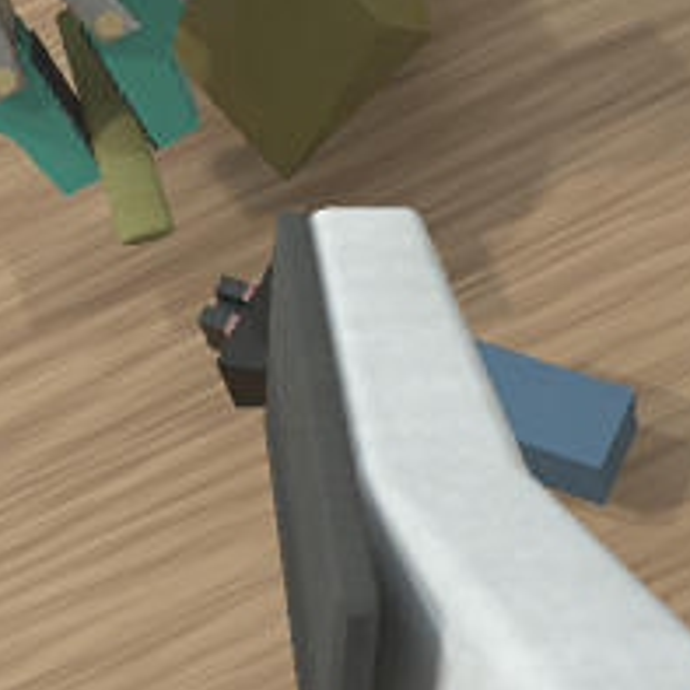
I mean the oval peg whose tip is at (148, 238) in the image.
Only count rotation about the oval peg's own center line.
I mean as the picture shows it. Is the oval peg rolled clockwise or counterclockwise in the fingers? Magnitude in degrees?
17° clockwise
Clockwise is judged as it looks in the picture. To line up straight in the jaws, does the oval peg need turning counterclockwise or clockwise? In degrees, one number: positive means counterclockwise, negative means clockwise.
17
